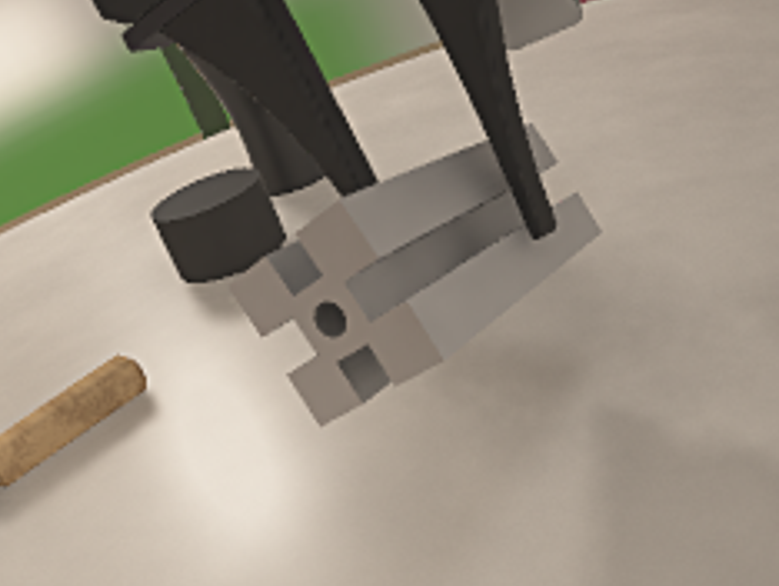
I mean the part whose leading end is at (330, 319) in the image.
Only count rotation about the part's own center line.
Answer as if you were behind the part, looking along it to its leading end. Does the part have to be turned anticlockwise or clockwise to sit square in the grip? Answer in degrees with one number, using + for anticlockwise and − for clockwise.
10
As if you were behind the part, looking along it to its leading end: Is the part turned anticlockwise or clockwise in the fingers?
Clockwise
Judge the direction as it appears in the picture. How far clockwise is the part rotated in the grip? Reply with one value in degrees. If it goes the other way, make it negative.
-10
